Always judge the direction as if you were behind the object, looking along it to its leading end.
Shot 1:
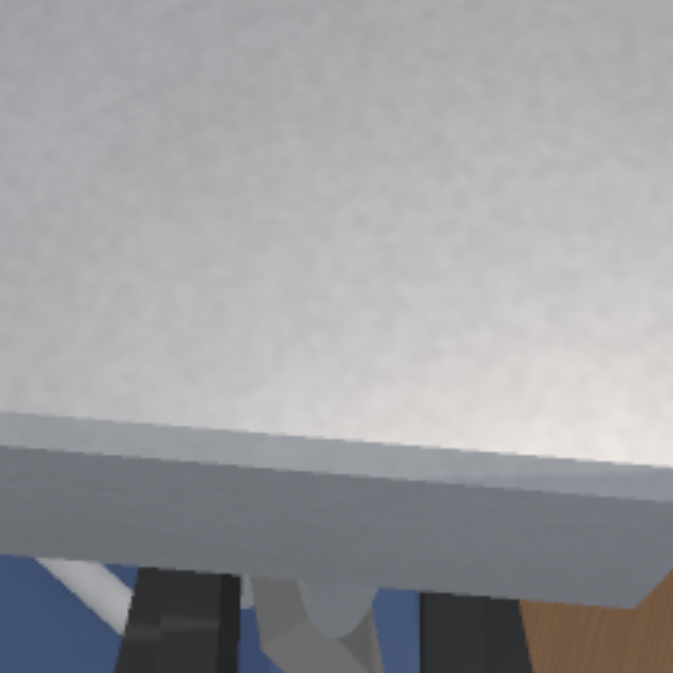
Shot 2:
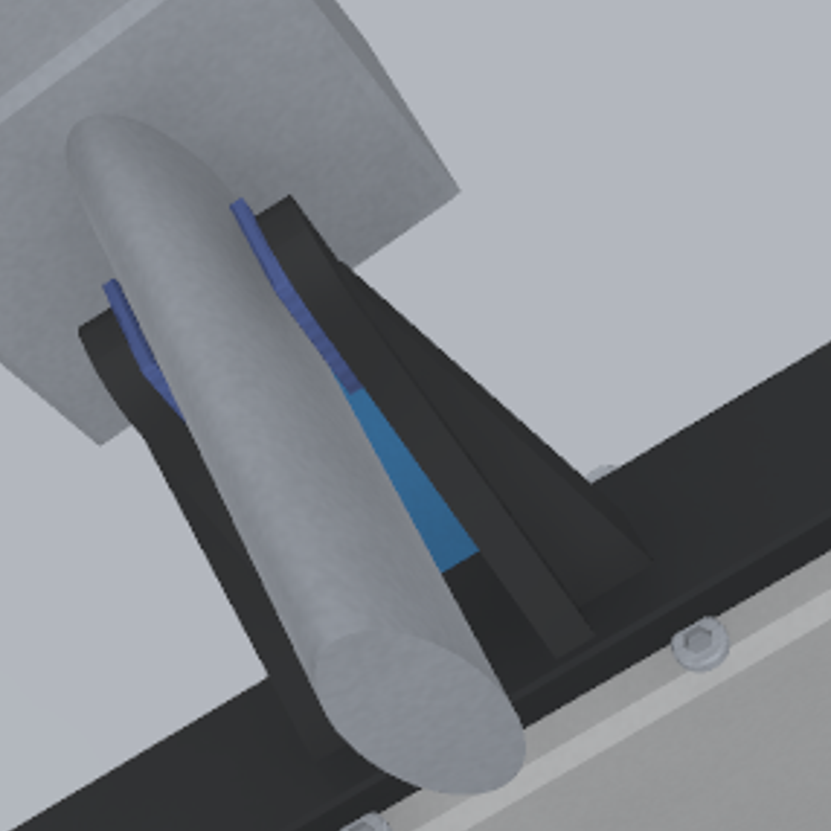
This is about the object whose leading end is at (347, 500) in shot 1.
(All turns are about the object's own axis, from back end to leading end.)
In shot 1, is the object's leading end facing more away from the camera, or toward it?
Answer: away

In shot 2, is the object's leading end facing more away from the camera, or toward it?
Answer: toward

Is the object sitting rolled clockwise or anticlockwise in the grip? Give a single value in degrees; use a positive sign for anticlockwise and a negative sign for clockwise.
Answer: -5
